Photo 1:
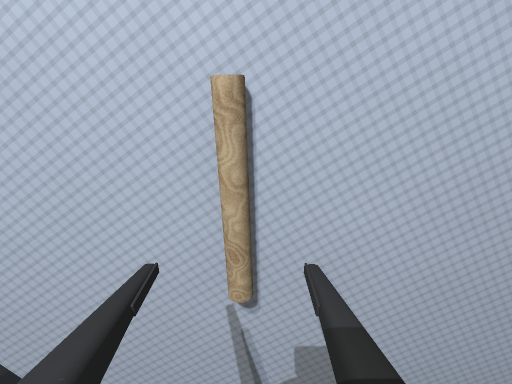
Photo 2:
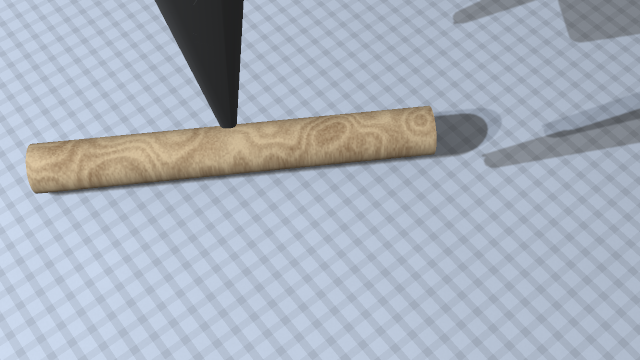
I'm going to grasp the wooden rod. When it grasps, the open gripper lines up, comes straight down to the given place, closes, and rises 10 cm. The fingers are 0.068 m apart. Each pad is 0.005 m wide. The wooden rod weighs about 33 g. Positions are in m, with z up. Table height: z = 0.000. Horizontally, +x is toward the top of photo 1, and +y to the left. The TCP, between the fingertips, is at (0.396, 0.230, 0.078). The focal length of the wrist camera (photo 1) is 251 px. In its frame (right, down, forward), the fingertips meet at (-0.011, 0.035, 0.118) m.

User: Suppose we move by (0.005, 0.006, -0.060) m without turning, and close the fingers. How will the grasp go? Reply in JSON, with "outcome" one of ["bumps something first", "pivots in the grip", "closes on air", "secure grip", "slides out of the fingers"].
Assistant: {"outcome": "slides out of the fingers"}

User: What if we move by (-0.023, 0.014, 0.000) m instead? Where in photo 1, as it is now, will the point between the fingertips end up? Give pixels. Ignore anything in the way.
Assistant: (205, 305)

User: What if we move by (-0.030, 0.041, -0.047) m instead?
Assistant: (179, 259)

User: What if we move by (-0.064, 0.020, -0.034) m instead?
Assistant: (209, 312)

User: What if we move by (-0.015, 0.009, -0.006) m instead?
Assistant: (216, 284)
